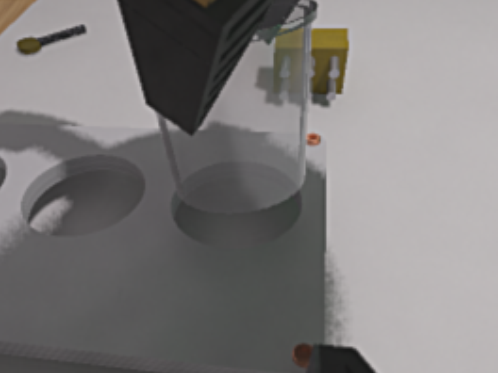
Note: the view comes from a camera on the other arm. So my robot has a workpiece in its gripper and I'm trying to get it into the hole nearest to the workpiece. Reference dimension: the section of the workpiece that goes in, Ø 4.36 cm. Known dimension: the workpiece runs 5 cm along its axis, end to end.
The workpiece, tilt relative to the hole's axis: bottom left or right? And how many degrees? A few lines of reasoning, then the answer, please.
Bottom at (239, 177)
30 mm back along its center line: (229, 88)
If it were straight, that would be at (236, 95)
The difference has a component of 6.4 px left
At about 3.42 px/mm, that's 6.4 / 3.42 = 1.9 mm
Its tail end leans asin(1.9 / 30) = 4° that way, so its bottom points right
Answer: right, 4°
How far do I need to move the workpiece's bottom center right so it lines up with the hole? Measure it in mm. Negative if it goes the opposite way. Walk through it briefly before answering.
Bottom at (239, 177), hole at (235, 200)
Gap along the axis ≈ 12.0 mm
Pushed straight in, it lands at (240, 204)
Its miss has a component of 4.3 px right
Scale that way ≈ 2.79 px/mm
Offset = 4.3 / 2.79 = 1.5 mm
Answer: -1.5
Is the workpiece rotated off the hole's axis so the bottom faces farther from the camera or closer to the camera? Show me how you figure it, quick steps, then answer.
If it were straight, the workpiece would be seen about 51° from end-on
It's seen about 62° from end-on
Its tail end leans 62 - 51 = 11° farther from the camera, so its bottom points closer to the camera
Answer: closer
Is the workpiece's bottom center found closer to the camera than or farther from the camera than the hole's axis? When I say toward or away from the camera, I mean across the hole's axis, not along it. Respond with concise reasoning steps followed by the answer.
Bottom at (239, 177), hole at (235, 200)
Gap along the axis ≈ 12.0 mm
Pushed straight in, it lands at (240, 204)
Its miss has a component of 4.1 px closer to the camera
Scale that way ≈ 1.86 px/mm
Offset = 4.1 / 1.86 = 2.2 mm
Answer: closer
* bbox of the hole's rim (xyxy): [171, 160, 301, 248]
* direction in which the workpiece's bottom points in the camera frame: [0.13, 0.78, 0.61]
